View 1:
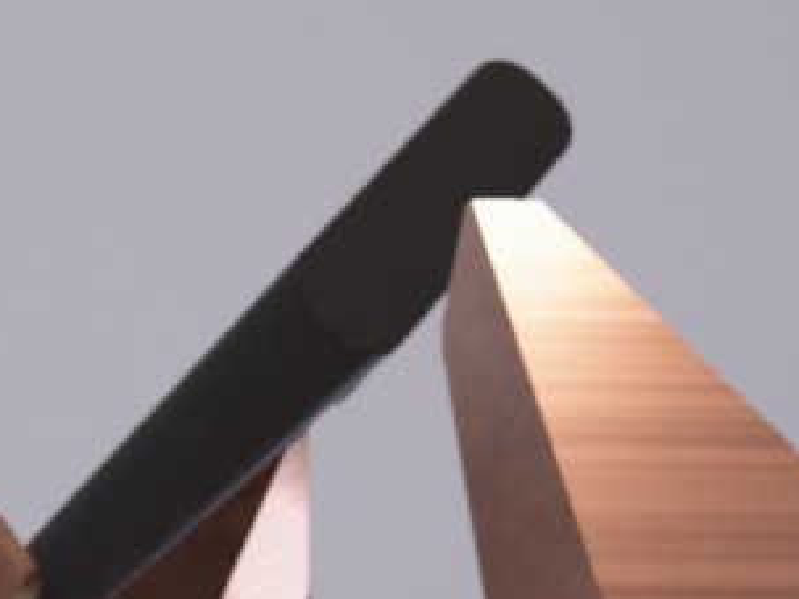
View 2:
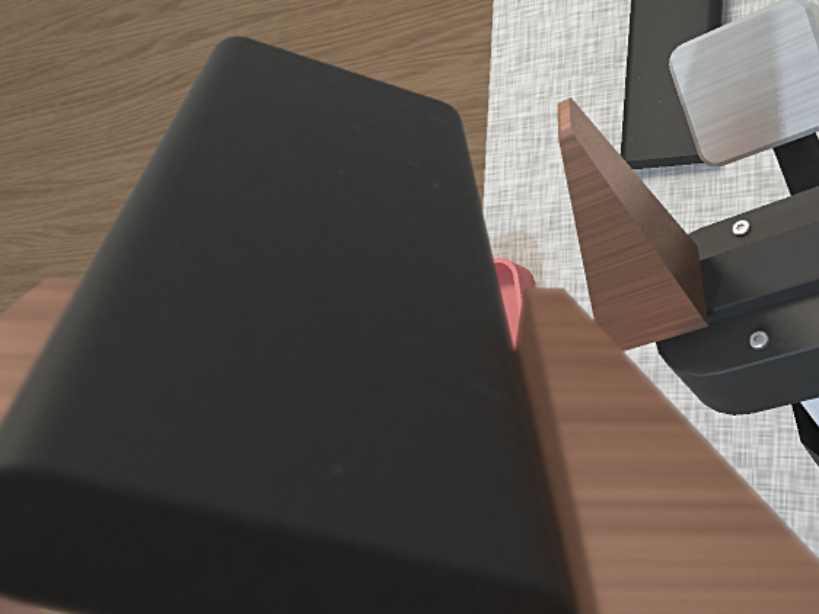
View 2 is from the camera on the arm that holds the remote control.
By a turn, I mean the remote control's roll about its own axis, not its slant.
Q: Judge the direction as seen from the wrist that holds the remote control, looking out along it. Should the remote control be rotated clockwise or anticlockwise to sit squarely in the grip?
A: anticlockwise
